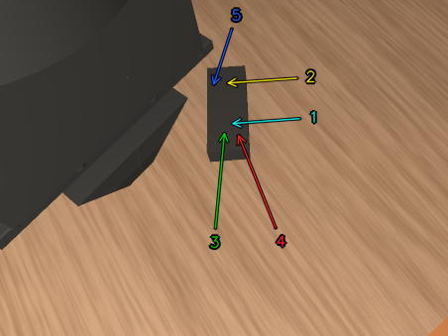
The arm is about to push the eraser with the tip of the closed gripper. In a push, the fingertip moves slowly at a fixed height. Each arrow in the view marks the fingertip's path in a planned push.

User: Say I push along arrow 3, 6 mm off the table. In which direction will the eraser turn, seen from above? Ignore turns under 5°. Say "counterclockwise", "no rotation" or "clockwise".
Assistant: no rotation
